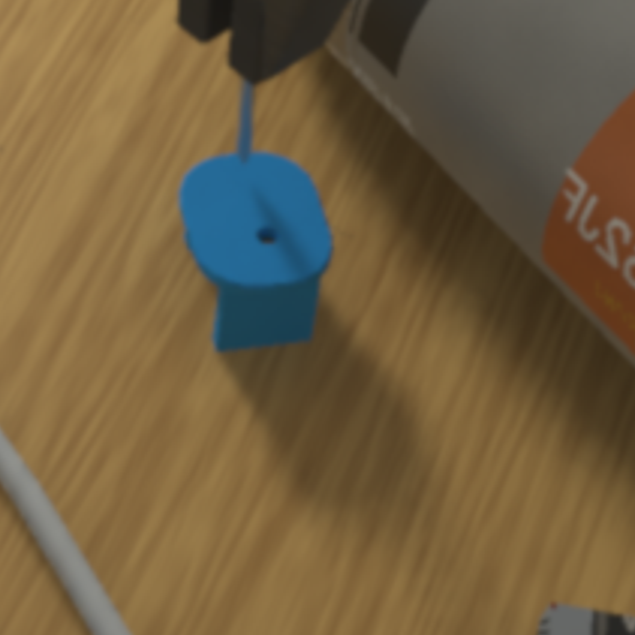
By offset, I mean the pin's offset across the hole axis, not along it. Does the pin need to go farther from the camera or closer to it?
Closer to the camera, by 13.0 mm.

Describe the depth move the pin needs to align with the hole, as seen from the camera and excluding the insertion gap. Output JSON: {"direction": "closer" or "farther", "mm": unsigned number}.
{"direction": "closer", "mm": 13.0}

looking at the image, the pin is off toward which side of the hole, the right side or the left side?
the left side

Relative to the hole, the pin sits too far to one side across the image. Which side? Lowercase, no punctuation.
left

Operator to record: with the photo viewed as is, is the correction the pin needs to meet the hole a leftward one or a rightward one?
Rightward

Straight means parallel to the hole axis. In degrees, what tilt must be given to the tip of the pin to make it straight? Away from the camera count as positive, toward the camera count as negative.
-7°

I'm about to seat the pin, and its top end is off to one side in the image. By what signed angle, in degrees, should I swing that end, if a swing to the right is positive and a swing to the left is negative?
2°

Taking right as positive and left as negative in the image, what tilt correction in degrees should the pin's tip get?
-2°
